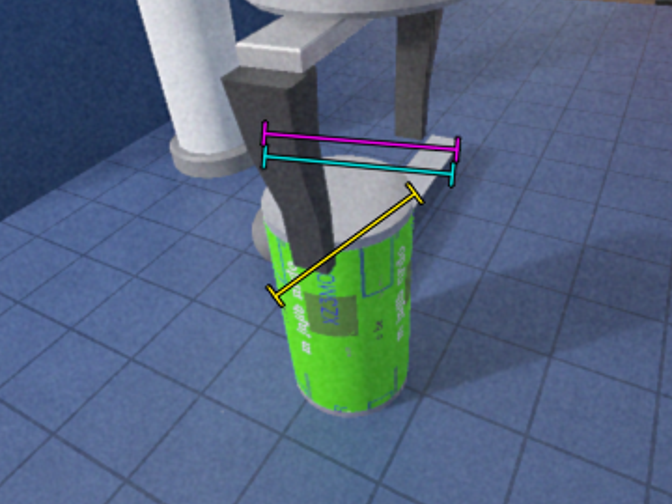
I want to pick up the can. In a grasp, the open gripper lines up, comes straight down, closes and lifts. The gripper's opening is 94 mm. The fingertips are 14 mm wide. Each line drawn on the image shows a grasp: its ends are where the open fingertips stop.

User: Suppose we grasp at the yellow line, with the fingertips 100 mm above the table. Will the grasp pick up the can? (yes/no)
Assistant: yes
